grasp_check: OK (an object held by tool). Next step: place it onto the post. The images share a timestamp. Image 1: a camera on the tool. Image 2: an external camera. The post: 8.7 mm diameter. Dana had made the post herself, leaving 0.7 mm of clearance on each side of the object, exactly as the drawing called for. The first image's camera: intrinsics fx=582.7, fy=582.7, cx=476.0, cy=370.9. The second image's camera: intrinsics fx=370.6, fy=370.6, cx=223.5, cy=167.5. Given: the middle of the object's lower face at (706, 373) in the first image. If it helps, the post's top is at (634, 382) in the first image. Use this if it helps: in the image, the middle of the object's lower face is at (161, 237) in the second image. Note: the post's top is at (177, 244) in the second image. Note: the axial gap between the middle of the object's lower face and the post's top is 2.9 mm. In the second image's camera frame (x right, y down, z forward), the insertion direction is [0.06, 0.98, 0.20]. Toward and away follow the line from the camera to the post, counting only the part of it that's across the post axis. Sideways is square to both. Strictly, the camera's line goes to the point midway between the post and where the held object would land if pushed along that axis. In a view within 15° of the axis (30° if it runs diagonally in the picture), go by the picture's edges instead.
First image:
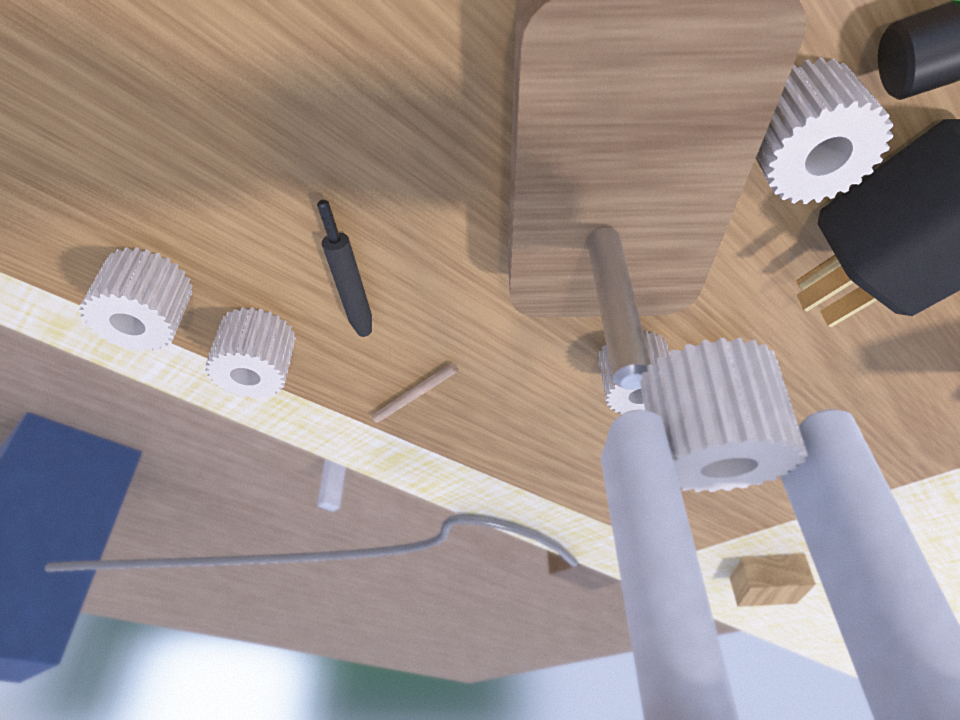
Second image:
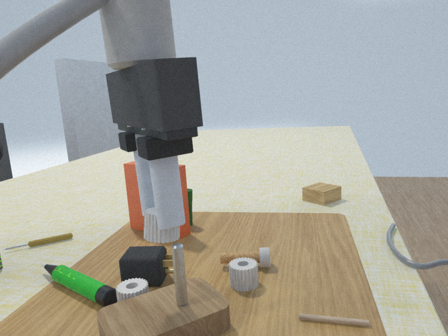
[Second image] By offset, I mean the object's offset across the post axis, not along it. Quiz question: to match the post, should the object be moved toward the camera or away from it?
Toward it

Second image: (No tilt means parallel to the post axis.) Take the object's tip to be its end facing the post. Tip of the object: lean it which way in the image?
Right

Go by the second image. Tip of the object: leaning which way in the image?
Left

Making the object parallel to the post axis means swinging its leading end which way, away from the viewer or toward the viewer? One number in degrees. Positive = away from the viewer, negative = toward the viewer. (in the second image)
+2.3

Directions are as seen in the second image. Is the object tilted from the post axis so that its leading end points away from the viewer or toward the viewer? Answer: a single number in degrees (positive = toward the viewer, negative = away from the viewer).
+2.3

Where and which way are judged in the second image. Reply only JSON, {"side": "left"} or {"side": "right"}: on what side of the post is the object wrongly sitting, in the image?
{"side": "left"}
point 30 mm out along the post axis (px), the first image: (662, 512)
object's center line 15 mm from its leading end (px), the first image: (722, 441)
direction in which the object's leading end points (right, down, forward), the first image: [-0.01, -0.86, 0.51]
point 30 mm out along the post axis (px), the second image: (173, 204)
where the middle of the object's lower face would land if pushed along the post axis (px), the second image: (162, 241)
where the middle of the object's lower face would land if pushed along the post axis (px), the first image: (702, 362)

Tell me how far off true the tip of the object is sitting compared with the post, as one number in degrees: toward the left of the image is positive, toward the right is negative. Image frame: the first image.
-2.6°

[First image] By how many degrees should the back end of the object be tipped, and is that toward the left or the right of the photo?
2.6°, toward the right.

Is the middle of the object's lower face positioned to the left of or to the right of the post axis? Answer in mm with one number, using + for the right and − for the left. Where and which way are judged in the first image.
+14

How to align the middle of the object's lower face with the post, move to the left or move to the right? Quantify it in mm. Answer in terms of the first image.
14 mm left
